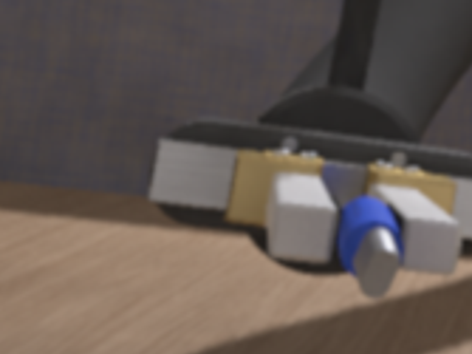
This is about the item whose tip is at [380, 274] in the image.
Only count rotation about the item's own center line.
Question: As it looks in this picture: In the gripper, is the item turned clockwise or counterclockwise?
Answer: Clockwise
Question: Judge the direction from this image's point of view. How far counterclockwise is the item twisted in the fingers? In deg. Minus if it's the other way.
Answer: -15.5
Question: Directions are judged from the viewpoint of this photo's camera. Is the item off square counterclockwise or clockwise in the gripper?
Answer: Clockwise
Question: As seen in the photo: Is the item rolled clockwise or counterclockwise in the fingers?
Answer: Clockwise
